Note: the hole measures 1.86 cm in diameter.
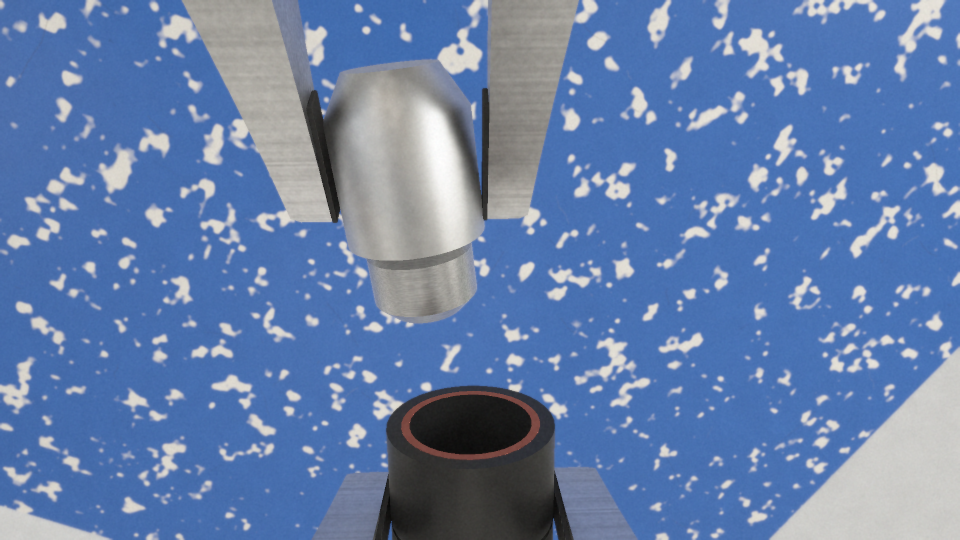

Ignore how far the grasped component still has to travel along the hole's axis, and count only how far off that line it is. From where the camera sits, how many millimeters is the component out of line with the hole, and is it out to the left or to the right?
6.4 mm, to the left
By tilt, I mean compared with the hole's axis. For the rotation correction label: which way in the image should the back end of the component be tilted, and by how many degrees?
Right, 6.1°
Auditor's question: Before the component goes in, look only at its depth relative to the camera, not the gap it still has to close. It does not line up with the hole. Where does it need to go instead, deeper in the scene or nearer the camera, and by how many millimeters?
Nearer the camera, 21.2 mm
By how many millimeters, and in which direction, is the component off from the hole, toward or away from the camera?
21.2 mm away from the camera
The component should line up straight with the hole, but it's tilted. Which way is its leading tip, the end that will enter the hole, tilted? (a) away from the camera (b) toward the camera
a
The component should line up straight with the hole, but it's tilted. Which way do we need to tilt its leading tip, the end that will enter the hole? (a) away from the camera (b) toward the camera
b
